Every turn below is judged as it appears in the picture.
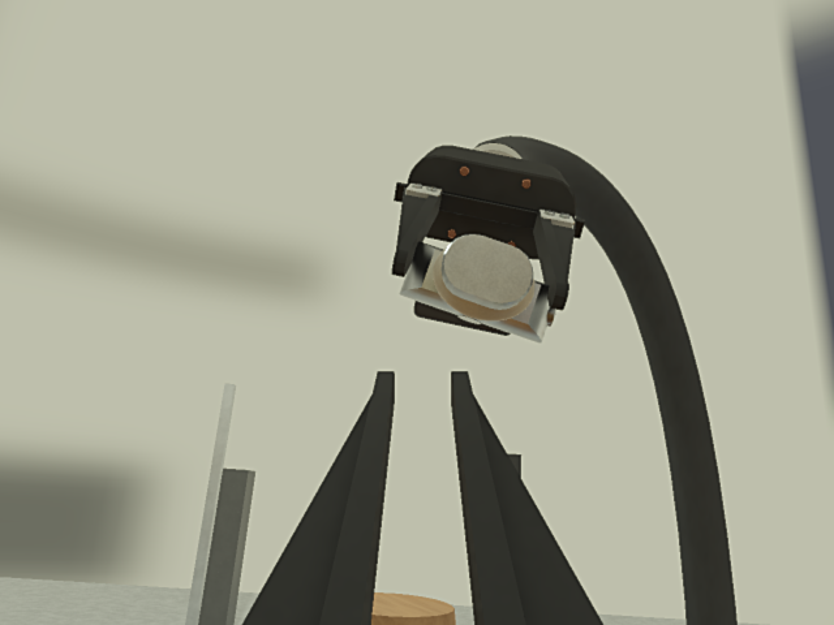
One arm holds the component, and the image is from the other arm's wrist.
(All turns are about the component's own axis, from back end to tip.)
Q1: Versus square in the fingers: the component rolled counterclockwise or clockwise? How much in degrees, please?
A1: clockwise, 7.2°

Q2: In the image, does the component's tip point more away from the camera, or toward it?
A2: toward

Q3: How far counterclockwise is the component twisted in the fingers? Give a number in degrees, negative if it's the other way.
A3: -7.2
